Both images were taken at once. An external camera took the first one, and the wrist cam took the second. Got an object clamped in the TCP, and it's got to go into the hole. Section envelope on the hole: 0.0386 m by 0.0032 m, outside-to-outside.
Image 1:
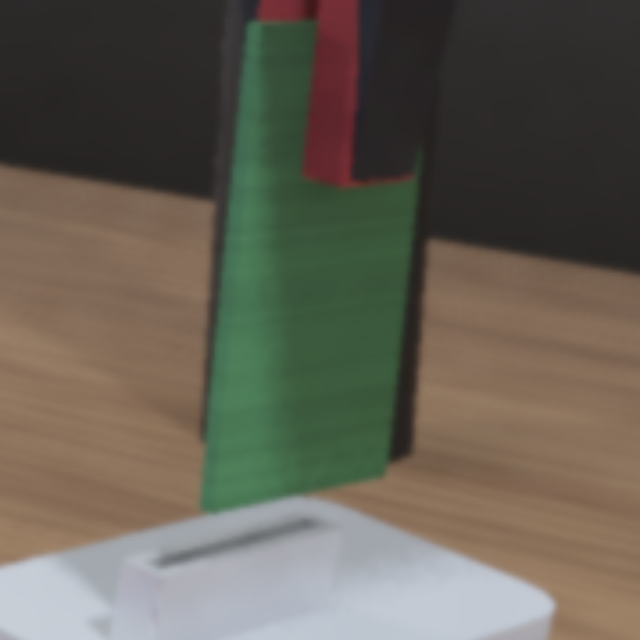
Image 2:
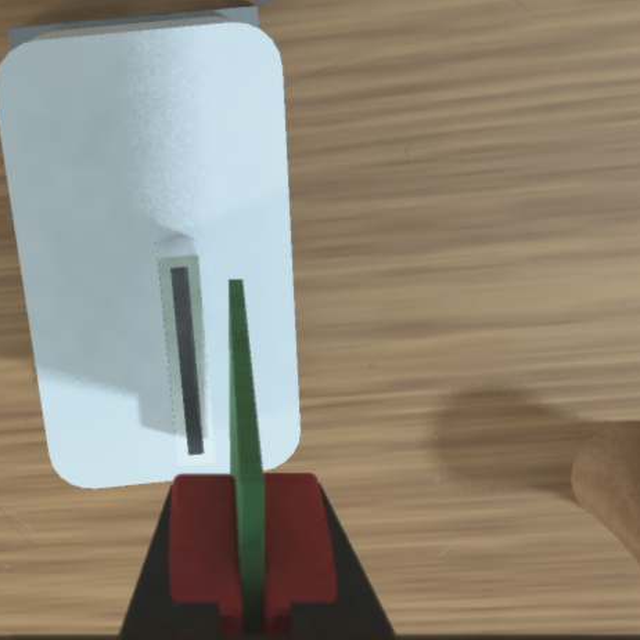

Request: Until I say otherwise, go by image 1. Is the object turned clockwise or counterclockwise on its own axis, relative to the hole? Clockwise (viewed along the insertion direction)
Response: Clockwise
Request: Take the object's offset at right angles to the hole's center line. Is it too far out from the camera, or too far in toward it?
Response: Too far in toward the camera, 4 mm.
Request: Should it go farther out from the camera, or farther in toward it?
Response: Farther out from the camera, 4 mm.
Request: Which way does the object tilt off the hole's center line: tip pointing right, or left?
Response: Right
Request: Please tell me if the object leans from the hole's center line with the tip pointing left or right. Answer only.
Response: Right
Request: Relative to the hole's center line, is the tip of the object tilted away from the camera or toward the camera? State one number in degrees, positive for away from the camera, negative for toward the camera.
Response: -3
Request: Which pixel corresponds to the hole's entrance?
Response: (236, 542)
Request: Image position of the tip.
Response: (294, 493)
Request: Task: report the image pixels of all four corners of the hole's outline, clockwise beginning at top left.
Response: (142, 561), (307, 517), (324, 524), (159, 569)
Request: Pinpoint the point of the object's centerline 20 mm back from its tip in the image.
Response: (309, 356)
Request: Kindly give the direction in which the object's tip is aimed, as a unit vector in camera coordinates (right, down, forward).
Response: [-0.09, 0.99, 0.15]
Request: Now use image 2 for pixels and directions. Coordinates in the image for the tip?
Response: (236, 379)
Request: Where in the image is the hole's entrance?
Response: (188, 364)
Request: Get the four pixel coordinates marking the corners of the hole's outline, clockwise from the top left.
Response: (170, 268), (187, 266), (204, 454), (188, 455)
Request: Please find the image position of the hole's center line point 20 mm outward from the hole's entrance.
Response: (194, 410)
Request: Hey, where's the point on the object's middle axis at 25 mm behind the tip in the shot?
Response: (240, 447)
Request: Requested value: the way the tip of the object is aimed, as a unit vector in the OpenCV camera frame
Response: [0.03, -0.34, 0.94]
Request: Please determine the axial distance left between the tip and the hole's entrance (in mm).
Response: 10
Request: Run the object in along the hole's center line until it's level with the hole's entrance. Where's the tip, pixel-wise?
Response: (230, 358)
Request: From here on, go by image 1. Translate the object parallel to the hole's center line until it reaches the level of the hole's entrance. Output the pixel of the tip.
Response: (282, 561)
